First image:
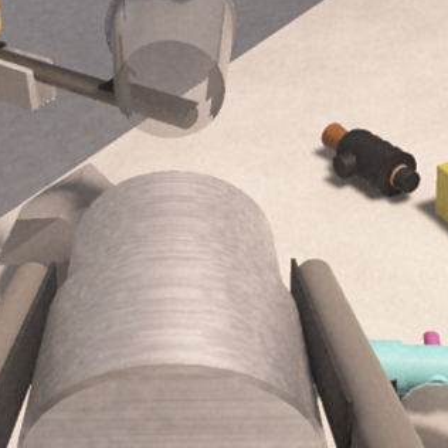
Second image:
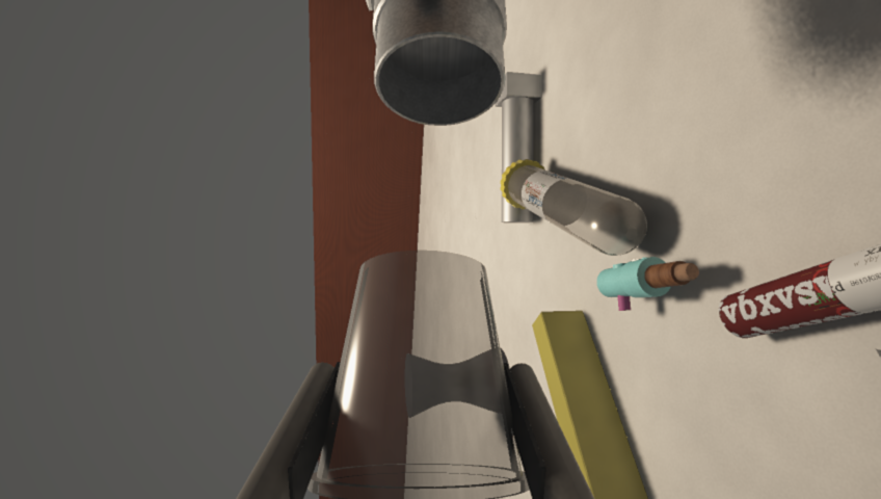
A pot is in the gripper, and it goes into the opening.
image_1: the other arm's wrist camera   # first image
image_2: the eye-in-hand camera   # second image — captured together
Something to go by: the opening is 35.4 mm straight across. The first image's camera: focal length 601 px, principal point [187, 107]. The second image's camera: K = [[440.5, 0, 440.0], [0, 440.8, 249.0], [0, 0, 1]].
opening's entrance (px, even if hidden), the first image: [174, 250]
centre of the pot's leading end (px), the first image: [169, 91]
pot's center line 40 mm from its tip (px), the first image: [171, 34]
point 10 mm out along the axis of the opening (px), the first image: [174, 216]
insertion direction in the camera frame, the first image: [0.01, 0.49, -0.87]
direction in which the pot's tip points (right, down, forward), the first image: [0.01, 0.49, -0.87]
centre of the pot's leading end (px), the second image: [423, 272]
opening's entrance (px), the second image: [439, 86]
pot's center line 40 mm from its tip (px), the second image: [420, 456]
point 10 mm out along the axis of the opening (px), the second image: [439, 114]
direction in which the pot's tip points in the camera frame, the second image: [0.00, -0.93, 0.36]
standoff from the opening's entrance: 57.6 mm
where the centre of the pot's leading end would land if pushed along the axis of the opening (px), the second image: [426, 82]
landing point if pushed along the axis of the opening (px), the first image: [165, 234]
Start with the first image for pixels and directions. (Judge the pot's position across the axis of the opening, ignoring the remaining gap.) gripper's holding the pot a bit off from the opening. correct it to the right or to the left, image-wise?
to the right
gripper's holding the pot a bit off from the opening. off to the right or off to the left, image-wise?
to the left
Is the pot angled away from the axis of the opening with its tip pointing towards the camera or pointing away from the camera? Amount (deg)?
0 deg
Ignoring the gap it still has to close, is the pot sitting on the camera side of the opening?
Yes
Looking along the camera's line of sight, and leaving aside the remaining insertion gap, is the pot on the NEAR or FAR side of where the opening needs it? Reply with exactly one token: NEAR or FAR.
NEAR
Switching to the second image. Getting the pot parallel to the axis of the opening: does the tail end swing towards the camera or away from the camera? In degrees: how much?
0 deg
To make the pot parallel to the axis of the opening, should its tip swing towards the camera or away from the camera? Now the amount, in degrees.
0 deg
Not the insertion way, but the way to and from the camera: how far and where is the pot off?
1.6 mm too close to the camera
